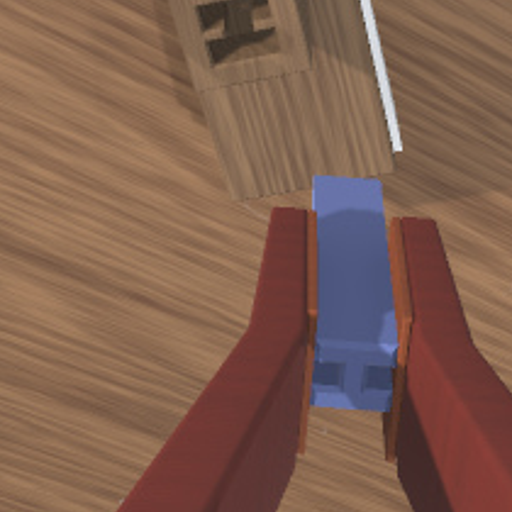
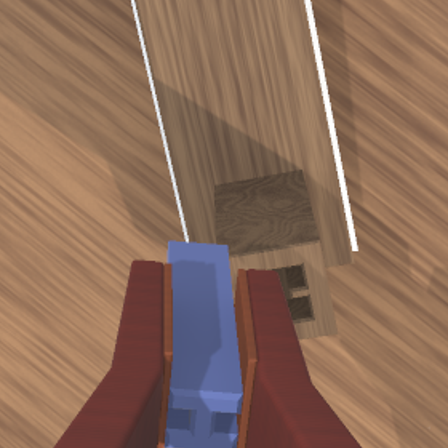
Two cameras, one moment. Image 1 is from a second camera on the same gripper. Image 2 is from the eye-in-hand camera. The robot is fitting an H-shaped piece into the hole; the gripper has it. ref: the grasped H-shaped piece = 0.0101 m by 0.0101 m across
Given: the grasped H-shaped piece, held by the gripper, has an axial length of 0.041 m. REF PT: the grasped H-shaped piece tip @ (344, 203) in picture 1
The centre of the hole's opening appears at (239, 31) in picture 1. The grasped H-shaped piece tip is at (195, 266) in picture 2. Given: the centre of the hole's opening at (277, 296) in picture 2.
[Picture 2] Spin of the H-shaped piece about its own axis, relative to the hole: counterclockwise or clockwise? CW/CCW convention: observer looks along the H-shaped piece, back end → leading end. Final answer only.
clockwise
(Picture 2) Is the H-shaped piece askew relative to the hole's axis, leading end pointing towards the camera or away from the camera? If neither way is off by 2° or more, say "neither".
towards
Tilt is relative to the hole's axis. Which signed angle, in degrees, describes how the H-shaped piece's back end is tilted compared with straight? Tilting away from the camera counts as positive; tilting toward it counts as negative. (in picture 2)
+6.3°
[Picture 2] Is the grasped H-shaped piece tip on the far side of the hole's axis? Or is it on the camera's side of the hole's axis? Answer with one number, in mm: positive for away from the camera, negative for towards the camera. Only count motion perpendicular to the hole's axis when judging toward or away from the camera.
-19
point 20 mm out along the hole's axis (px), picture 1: (237, 95)
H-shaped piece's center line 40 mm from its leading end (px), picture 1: (352, 373)
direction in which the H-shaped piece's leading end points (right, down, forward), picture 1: [0.06, -0.35, 0.94]
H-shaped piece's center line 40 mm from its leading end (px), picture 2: (202, 419)
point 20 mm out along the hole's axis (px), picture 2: (284, 348)
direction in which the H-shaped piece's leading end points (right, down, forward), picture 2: [0.06, -0.35, 0.94]
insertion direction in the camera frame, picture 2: [0.09, -0.24, 0.97]
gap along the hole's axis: 24 mm
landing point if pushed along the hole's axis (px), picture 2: (196, 212)
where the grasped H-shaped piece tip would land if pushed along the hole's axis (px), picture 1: (336, 118)
